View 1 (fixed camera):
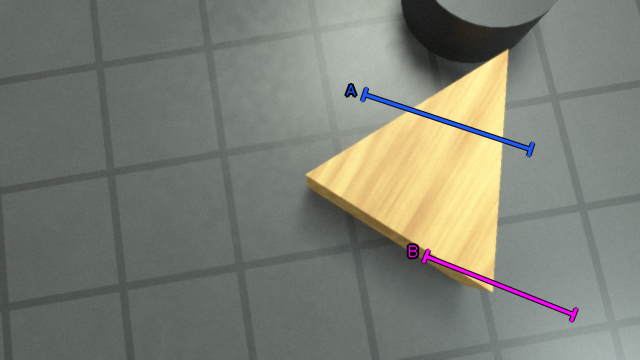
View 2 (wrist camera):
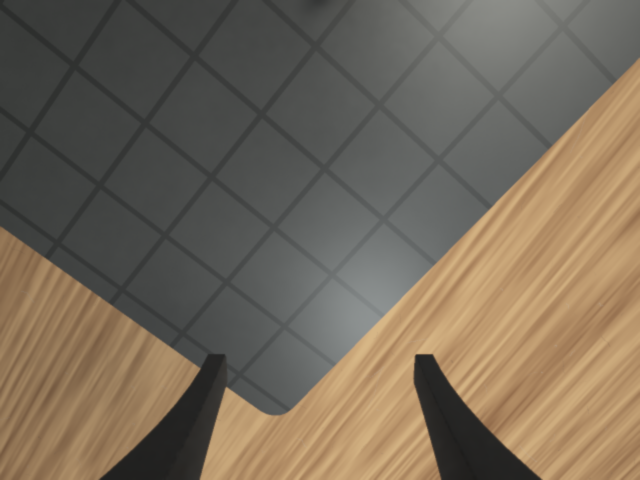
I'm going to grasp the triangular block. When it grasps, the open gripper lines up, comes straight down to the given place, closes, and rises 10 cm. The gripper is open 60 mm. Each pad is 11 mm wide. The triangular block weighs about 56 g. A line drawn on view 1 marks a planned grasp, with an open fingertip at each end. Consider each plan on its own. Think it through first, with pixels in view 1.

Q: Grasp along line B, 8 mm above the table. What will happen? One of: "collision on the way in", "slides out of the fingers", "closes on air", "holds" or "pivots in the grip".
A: Open fingertips: (425, 256) and (573, 314)
Way in: a finger hits the triangular block at (444, 245).
Answer: collision on the way in

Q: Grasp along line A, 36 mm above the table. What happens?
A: Open fingertips: (364, 94) and (530, 149)
Way in: clear.
Between the pads: nothing. They close 4 mm short of it.
Answer: The fingers miss it, and close on air.
